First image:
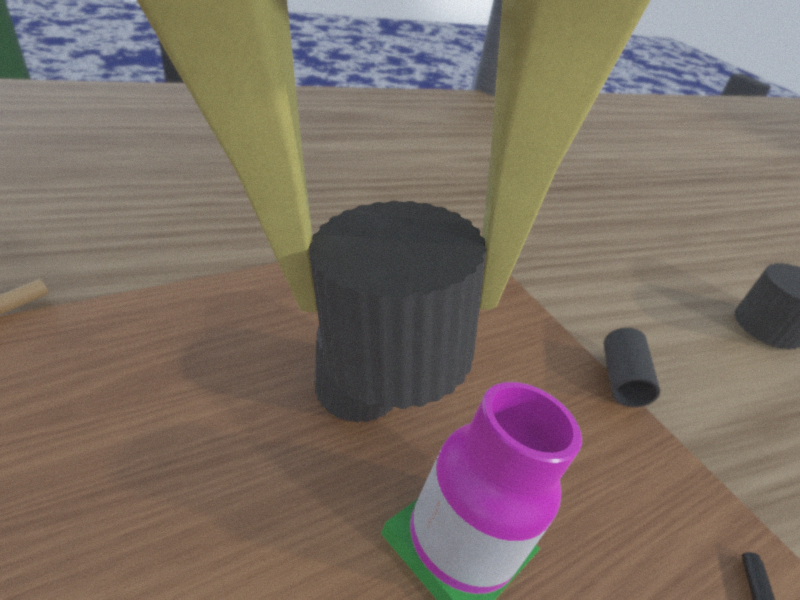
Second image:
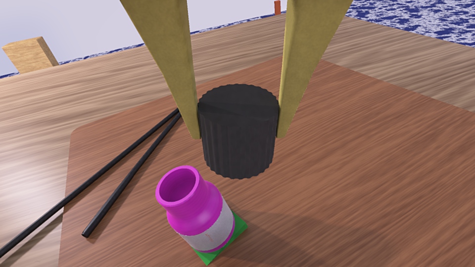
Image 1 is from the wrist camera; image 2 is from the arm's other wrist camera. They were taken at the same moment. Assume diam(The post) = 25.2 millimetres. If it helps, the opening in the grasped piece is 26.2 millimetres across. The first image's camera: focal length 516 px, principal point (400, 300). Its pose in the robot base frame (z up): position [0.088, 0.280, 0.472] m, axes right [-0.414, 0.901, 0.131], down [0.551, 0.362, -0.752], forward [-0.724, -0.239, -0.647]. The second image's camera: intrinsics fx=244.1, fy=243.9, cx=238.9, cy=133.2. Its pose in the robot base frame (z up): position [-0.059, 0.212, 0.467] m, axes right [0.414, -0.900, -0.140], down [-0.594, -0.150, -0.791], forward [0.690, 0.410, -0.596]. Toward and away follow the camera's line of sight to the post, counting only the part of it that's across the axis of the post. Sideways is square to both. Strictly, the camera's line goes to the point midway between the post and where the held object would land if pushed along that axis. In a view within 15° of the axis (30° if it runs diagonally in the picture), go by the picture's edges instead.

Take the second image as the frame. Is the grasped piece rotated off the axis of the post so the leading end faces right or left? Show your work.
Leading end at (238, 152)
20 mm back along its center line: (238, 117)
If it were straight, that would be at (225, 121)
The difference has a component of 12.9 px right
At about 2.39 px/mm, that's 12.9 / 2.39 = 5.4 mm
Its rear end leans asin(5.4 / 20) = 16° that way, so its leading end points left
Final answer: left
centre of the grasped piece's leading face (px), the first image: (398, 350)
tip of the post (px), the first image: (532, 417)
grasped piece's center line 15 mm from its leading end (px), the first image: (398, 295)
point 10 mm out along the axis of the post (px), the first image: (549, 388)
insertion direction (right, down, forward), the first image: [-0.26, 0.80, 0.54]
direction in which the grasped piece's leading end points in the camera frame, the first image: [0.00, 0.78, 0.63]
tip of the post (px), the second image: (177, 184)
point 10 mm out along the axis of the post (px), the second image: (168, 173)
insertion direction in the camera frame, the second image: [0.27, 0.69, 0.67]
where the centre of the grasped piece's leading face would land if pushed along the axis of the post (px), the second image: (245, 170)
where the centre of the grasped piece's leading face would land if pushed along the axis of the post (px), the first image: (383, 394)
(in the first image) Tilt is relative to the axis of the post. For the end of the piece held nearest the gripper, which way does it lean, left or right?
left
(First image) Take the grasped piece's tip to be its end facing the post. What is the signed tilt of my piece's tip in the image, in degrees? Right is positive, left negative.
12°
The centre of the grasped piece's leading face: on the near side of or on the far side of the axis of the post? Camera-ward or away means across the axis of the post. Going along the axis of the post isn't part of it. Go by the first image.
near side
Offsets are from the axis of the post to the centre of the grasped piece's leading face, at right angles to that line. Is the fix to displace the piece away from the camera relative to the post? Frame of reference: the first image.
Yes
